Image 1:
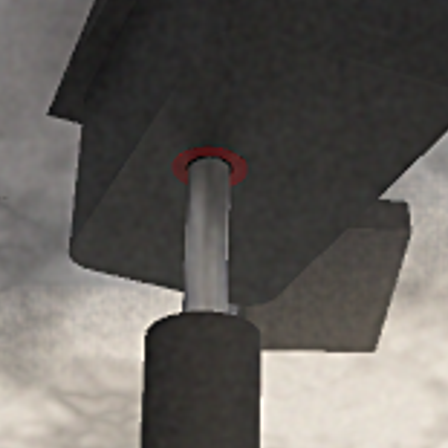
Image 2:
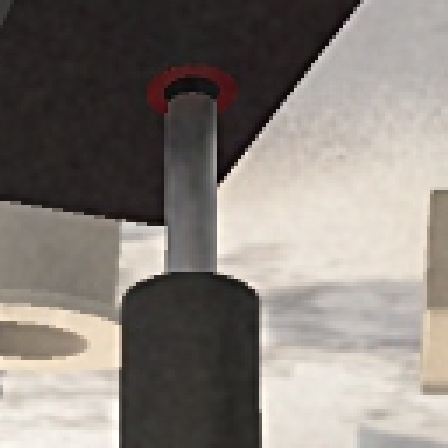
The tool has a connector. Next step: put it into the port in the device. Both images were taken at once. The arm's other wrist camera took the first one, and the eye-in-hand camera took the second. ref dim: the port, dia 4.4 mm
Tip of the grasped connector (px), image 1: [209, 165]
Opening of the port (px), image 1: [209, 168]
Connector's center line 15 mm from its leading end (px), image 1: [204, 308]
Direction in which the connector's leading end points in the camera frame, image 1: [0.05, -0.95, 0.29]
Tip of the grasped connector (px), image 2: [192, 100]
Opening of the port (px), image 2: [191, 92]
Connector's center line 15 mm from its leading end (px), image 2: [191, 269]
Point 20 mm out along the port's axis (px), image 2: [199, 320]
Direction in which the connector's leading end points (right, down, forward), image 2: [0.03, -0.95, 0.32]
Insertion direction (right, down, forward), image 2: [0.00, -0.95, 0.33]
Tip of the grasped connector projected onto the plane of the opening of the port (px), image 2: [192, 98]
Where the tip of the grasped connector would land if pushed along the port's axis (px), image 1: [209, 163]

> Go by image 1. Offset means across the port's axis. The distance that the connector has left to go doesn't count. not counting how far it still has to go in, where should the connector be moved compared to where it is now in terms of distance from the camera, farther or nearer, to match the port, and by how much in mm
farther, 0.9 mm

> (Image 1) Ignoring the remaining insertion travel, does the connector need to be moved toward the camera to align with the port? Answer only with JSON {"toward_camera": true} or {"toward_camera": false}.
{"toward_camera": false}

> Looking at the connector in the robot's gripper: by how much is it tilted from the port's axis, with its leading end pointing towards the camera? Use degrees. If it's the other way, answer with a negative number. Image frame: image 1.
0

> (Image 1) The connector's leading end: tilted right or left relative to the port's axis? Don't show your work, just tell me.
Left

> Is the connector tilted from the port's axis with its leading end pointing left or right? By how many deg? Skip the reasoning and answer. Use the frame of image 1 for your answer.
2 degrees left
